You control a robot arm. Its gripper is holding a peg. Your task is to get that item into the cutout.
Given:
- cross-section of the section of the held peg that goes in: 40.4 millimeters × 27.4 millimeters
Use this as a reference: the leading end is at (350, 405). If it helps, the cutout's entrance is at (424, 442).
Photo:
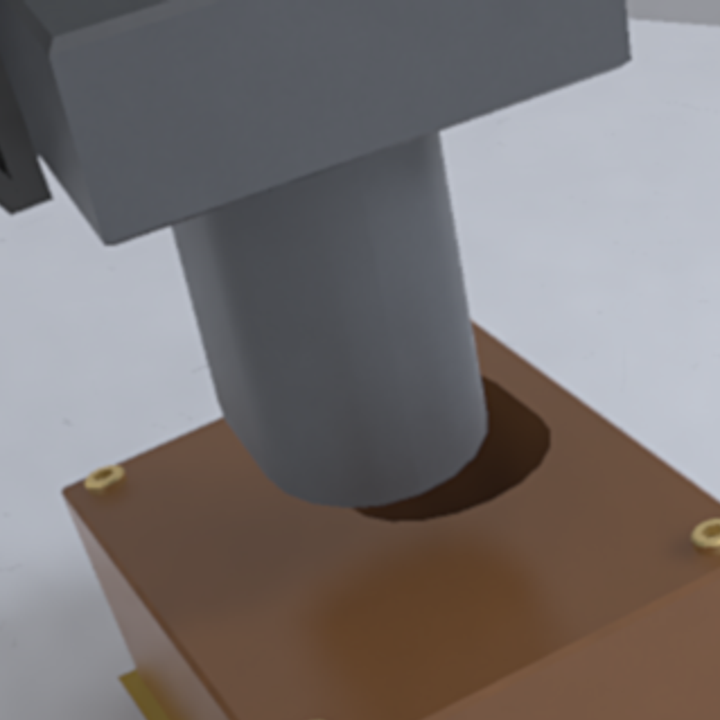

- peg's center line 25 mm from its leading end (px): (312, 231)
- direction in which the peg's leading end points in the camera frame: [0.08, 0.75, 0.65]
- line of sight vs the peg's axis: 54 degrees
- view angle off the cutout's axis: 62 degrees
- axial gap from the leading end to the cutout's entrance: 15 mm
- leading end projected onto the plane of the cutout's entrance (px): (383, 506)

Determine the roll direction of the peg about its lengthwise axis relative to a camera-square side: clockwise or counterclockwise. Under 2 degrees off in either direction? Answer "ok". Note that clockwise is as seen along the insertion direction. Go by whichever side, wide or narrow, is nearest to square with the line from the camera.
counterclockwise

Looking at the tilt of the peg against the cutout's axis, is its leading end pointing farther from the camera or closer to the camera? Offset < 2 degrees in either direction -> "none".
farther

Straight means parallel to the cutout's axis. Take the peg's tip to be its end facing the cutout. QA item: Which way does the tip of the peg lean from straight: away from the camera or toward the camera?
The tip leans 9° away from the camera.

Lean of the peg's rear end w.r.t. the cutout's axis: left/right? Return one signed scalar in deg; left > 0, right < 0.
-5

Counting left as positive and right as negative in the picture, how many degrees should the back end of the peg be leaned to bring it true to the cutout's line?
5°

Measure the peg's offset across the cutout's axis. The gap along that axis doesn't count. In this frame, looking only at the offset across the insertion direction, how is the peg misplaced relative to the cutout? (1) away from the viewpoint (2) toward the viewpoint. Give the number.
2
